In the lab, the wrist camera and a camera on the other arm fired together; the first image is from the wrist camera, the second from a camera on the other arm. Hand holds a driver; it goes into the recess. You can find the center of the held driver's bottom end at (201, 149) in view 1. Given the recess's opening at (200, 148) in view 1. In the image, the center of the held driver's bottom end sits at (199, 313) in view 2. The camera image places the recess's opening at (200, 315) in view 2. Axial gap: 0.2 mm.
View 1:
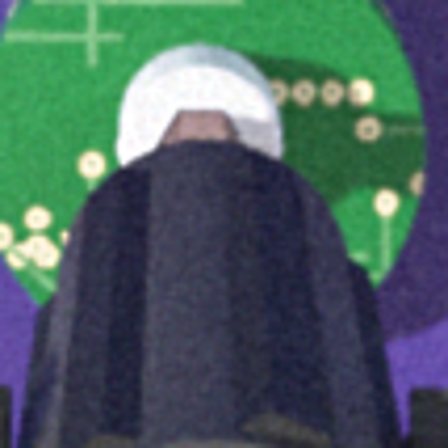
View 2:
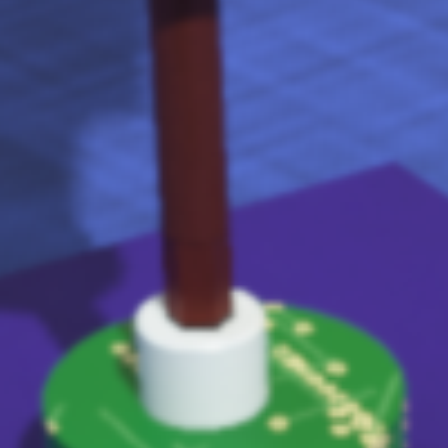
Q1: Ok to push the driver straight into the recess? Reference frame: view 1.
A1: Yes. It's lined up and straight, so slide it straight in.
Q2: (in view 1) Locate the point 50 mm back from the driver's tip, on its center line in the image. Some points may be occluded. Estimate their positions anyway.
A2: (206, 322)
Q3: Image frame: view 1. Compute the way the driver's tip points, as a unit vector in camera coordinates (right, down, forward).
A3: [0.01, -0.10, 1.00]
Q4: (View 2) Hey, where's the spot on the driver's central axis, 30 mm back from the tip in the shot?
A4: (185, 39)
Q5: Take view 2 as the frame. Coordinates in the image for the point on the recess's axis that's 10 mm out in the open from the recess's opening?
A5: (195, 227)
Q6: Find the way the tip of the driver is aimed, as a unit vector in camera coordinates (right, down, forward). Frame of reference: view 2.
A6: [0.00, 0.83, 0.55]
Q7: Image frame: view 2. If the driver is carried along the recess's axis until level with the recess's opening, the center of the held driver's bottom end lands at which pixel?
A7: (199, 314)
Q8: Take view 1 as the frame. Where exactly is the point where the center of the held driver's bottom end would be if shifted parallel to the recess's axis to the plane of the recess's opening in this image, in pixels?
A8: (201, 149)
